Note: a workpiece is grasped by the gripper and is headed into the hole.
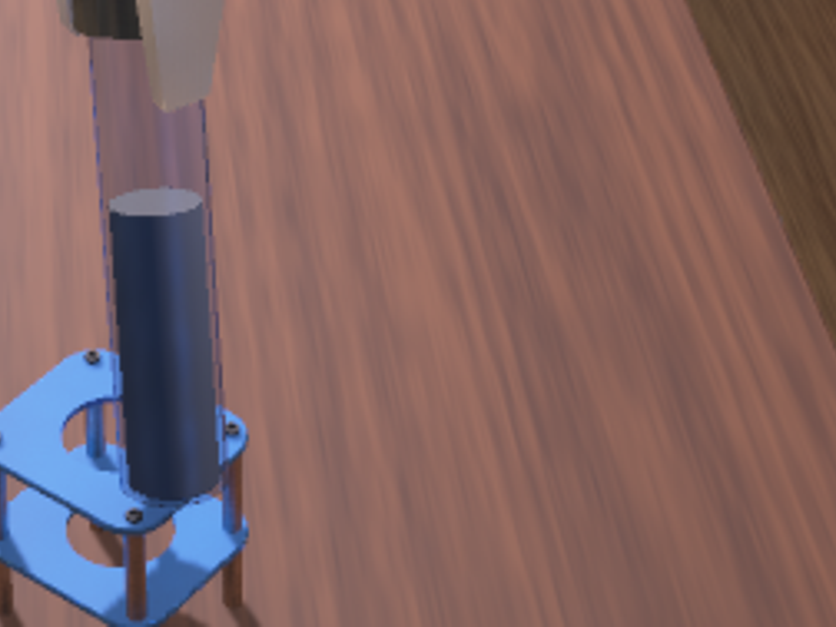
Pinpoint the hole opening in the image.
(116, 433)
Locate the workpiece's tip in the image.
(174, 487)
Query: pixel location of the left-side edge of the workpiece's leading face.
(125, 490)
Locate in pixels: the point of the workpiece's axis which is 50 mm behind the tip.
(160, 276)
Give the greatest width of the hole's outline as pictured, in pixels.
113 px
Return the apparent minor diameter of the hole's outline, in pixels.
76 px
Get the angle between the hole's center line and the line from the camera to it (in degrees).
49°
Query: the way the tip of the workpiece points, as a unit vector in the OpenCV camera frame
[0.07, 0.98, 0.16]
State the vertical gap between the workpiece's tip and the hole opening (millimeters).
5.9 mm
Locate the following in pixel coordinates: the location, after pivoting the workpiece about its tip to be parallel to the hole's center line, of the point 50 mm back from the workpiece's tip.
(171, 313)
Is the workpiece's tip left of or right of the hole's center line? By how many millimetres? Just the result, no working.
Right, 13.1 mm
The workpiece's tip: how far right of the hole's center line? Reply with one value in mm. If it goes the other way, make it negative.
13.1
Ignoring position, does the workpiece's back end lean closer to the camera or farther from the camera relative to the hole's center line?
Farther
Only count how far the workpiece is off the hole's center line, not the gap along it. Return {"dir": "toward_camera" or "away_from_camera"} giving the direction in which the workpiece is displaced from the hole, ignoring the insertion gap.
{"dir": "toward_camera"}
